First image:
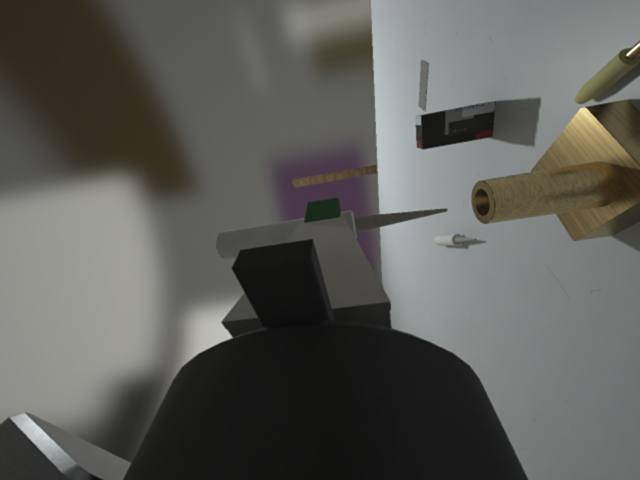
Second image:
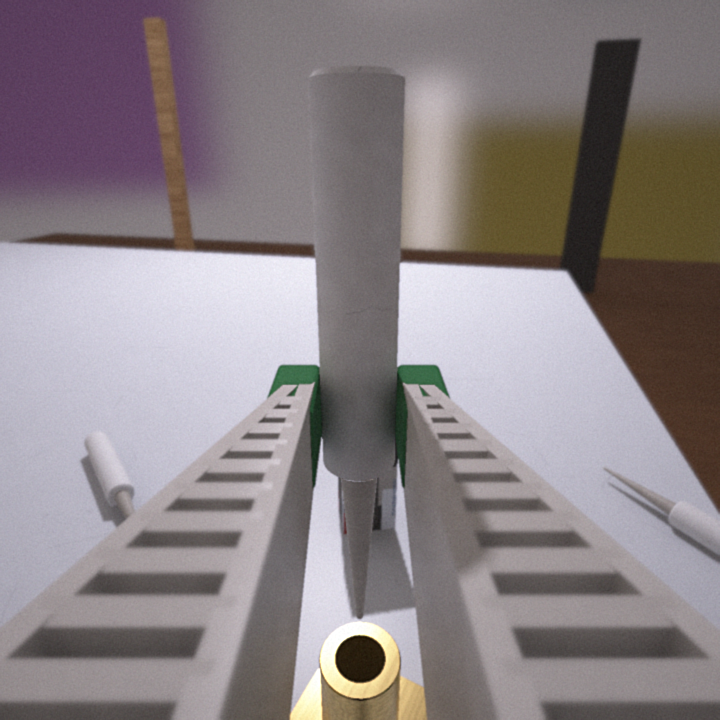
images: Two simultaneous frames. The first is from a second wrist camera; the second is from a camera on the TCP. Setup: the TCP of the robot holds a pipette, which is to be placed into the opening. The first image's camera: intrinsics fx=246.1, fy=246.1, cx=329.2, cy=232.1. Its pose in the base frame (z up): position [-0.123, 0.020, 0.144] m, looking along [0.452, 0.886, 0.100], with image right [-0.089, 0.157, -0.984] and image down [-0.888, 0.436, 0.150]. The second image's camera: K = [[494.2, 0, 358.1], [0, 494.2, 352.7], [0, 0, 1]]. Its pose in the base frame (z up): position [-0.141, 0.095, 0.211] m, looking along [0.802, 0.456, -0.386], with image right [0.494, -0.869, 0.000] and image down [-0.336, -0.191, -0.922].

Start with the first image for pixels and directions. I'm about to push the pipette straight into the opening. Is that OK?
Yes. It's lined up and straight, so slide it straight in.
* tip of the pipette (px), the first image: (446, 209)
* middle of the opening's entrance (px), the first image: (481, 202)
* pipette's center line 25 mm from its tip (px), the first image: (399, 217)
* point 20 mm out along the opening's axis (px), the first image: (443, 208)
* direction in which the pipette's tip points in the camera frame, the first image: [0.98, -0.16, -0.10]
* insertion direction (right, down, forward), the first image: [0.98, -0.15, -0.10]
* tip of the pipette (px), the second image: (359, 616)
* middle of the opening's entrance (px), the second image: (360, 657)
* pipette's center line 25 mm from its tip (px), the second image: (359, 544)
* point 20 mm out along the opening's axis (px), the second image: (360, 607)
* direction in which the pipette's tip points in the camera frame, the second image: [0.01, 0.92, 0.39]
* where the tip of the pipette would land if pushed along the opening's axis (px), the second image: (359, 663)
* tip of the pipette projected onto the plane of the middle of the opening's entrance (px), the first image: (483, 204)
